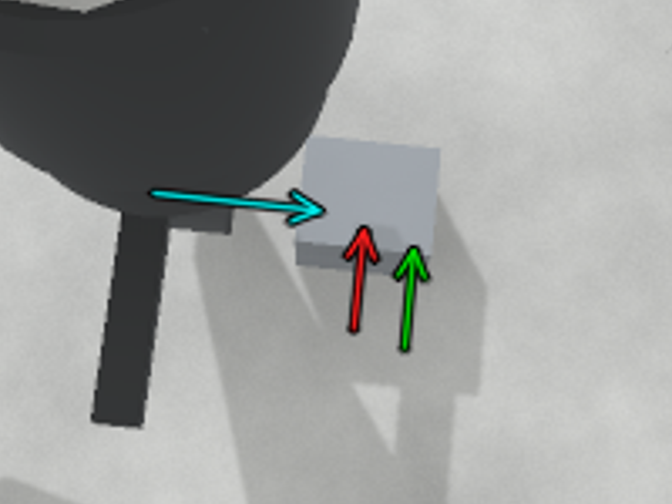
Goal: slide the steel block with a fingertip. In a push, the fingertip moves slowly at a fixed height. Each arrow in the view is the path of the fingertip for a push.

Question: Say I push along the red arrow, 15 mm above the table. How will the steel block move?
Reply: It slides along with almost no turn.
